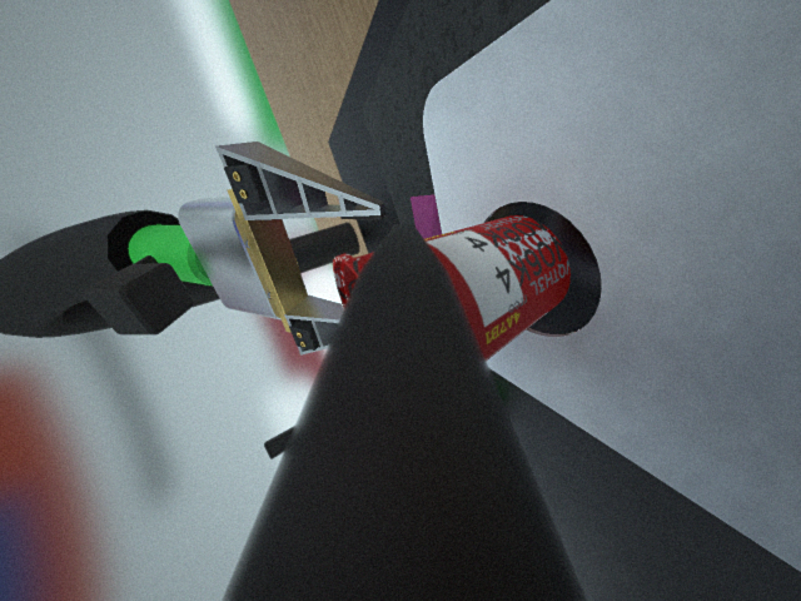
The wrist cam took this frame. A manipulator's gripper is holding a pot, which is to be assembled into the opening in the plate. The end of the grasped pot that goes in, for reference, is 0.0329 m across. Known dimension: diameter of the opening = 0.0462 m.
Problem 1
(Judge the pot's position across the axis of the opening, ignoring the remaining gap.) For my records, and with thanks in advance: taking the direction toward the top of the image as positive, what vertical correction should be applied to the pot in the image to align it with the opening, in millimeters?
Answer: -3 mm
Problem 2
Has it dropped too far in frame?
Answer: No
